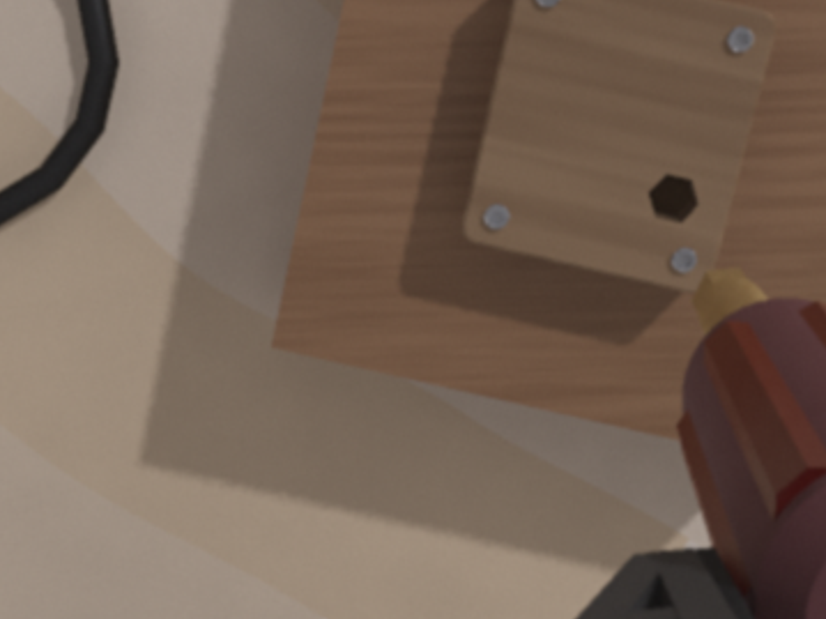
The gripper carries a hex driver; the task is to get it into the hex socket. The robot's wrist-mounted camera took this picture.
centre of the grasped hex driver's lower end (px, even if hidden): (724, 297)
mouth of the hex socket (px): (673, 198)
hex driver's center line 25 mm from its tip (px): (746, 335)
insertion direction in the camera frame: [0.02, -0.21, 0.98]
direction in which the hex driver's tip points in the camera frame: [0.03, -0.22, 0.97]
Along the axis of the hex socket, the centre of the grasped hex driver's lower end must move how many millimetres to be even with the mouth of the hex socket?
Can't tell exactly from nearly end-on: roughly 69 to 102 mm. A side view would help.
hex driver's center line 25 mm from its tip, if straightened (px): (747, 332)
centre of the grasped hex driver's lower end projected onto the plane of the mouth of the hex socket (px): (675, 223)
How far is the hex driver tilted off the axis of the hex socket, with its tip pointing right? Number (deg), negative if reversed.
0
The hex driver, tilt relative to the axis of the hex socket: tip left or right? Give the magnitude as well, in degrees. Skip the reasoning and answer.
0°
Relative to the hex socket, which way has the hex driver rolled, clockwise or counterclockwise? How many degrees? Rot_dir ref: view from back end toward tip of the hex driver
counterclockwise, 19°
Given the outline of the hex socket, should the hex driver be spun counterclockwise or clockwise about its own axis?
clockwise
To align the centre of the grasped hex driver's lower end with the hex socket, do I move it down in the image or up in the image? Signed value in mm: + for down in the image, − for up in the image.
-4.1
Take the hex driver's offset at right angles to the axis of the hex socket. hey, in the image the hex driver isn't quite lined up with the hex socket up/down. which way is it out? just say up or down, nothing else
down
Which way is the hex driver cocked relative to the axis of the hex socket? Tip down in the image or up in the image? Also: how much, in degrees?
up, 1°
